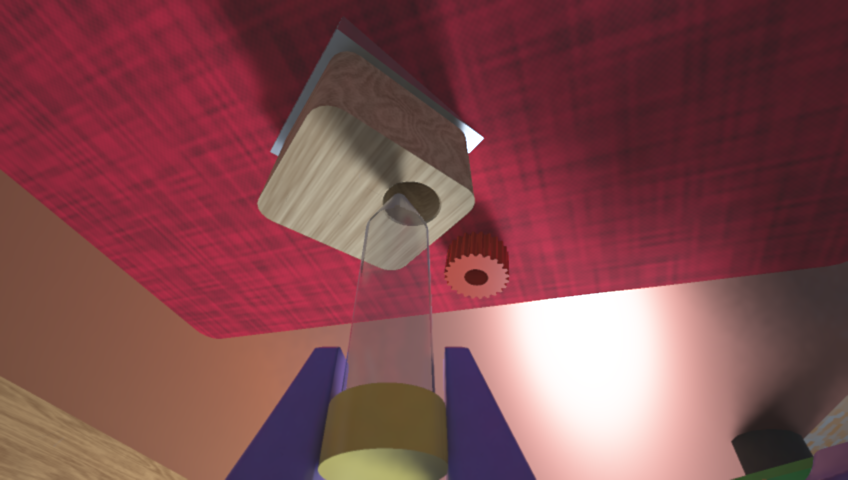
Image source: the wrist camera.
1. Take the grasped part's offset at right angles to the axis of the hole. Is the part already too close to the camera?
Yes
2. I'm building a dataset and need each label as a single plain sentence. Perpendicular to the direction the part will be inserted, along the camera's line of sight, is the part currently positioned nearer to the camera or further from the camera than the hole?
It is positioned nearer to the camera.
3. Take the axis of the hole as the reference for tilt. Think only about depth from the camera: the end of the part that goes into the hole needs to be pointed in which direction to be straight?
Toward the camera
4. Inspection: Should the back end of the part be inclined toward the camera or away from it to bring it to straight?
The back end should be inclined 5.8° away from the camera.
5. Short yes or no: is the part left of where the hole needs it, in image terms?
Yes
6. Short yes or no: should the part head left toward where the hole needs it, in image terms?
No
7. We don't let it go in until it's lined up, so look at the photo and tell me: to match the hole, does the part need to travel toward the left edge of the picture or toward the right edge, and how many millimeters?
Toward the right edge, 4.6 mm
